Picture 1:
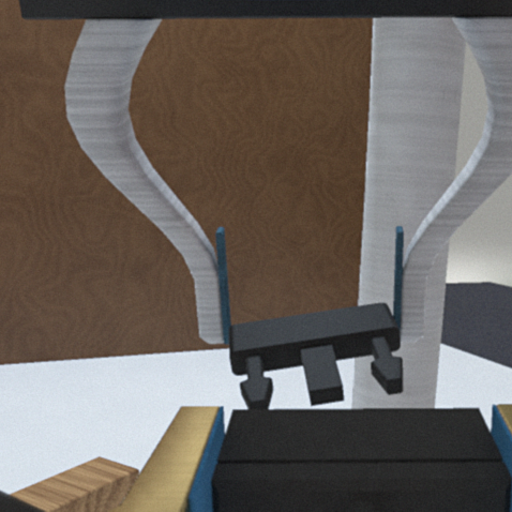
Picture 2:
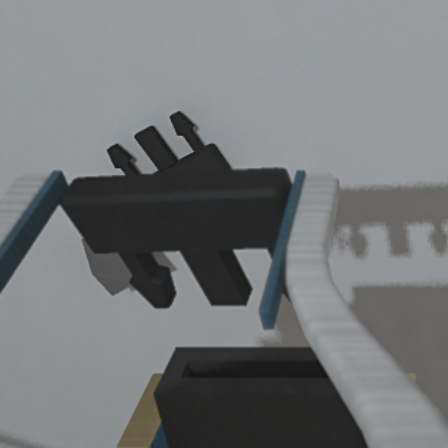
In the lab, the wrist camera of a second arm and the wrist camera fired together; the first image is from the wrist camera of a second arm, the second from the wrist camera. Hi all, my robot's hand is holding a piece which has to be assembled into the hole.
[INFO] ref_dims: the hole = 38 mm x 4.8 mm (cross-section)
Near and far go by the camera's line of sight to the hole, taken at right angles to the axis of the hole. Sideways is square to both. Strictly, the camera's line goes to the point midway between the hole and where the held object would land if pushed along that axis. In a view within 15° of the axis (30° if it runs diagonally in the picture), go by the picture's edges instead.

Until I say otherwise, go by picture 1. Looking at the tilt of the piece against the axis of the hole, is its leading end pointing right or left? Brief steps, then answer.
Leading end at (327, 397)
30 mm back along its center line: (310, 328)
If it were straight, that would be at (327, 348)
The difference has a component of 15.8 px left
At about 3.91 px/mm, that's 15.8 / 3.91 = 4.0 mm
Its rear end leans asin(4.0 / 30) = 8° that way, so its leading end points right
=> Right

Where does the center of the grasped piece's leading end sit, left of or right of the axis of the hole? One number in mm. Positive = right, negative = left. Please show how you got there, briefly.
Leading end at (327, 397), hole at (355, 440)
Gap along the axis ≈ 19.6 mm
Pushed straight in, it lands at (326, 440)
Its miss has a component of 28.9 px left
Scale that way ≈ 5.28 px/mm
Offset = 28.9 / 5.28 = 5.5 mm
=> -5.5

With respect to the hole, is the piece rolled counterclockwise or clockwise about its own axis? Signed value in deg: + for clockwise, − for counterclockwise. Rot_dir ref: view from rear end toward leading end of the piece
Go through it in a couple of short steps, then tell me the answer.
Across its leading end, its midline runs from (249, 409) to (403, 385)
Matched to the hole, that would run from (249, 403) to (403, 391)
So it's rolled about 6° clockwise
=> 6

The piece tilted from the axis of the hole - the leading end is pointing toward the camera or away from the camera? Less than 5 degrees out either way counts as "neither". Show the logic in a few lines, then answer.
Leading end at (327, 397)
30 mm back along its center line: (310, 328)
If it were straight, that would be at (327, 348)
The difference has a component of 21.7 px toward the camera
At about 3.71 px/mm, that's 21.7 / 3.71 = 5.8 mm
Its rear end leans asin(5.8 / 30) = 11° that way, so its leading end points away from the camera
=> Away

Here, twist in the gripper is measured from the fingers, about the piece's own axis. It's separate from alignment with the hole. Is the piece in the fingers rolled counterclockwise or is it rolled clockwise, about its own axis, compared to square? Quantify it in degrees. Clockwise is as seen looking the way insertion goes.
Clockwise, 5 degrees
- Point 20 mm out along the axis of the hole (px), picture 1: (352, 396)
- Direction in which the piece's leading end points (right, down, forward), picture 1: [0.14, 0.41, -0.90]
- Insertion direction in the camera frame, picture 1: [0.00, 0.23, -0.97]
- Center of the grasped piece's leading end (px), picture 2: (233, 299)
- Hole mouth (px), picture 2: (271, 369)
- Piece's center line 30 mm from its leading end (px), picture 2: (175, 193)
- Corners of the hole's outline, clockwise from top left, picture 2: (187, 360), (360, 360), (358, 378), (179, 378)
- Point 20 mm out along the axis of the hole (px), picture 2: (259, 297)
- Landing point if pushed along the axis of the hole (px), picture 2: (246, 369)
